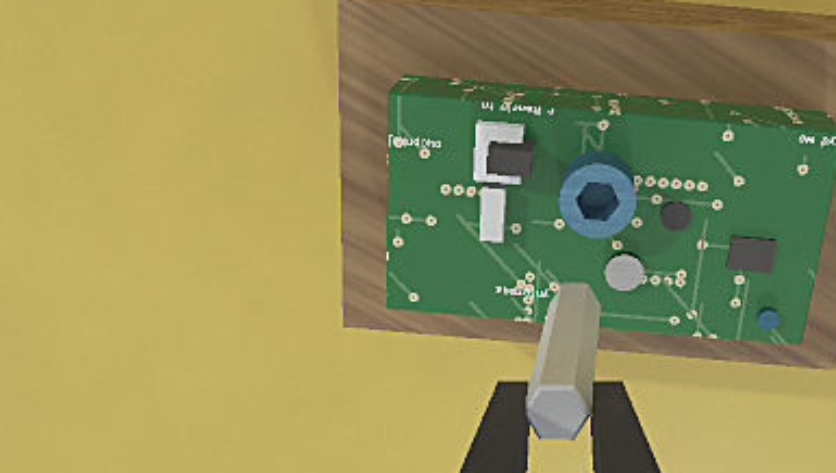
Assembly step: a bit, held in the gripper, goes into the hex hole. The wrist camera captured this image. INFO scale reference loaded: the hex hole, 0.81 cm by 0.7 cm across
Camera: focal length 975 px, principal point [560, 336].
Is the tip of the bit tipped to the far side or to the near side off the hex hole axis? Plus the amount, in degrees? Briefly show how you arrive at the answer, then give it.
If it were straight, the bit would be seen about 23° from end-on
It's seen about 18° from end-on
Its rear end leans 23 - 18 = 5° to the near side, so its tip points to the far side
Answer: 5 degrees to the far side
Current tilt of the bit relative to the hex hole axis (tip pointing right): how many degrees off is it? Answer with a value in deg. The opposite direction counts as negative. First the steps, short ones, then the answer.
Tip at [575, 303]
30 mm back along its center line: [561, 383]
If it were straight, that would be at [568, 407]
The difference has a component of 7.8 px left
At about 8.87 px/mm, that's 7.8 / 8.87 = 0.9 mm
Its rear end leans asin(0.9 / 30) = 2° that way, so its tip points right
Answer: 2
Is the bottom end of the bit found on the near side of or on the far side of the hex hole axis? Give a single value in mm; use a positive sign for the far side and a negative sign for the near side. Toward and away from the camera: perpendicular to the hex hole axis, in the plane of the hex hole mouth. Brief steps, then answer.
Tip at [575, 303], hex hole at [597, 201]
Gap along the axis ≈ 41.6 mm
Pushed straight in, it lands at [580, 213]
Its miss has a component of 12.3 px to the far side
Scale that way ≈ 5.37 px/mm
Offset = 12.3 / 5.37 = 2.3 mm
Answer: 2.3
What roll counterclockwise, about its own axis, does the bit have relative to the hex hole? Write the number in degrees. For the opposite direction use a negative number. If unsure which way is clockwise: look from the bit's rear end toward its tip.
5
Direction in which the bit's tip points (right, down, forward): [0.06, -0.33, 0.94]
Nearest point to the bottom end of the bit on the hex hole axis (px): [596, 289]
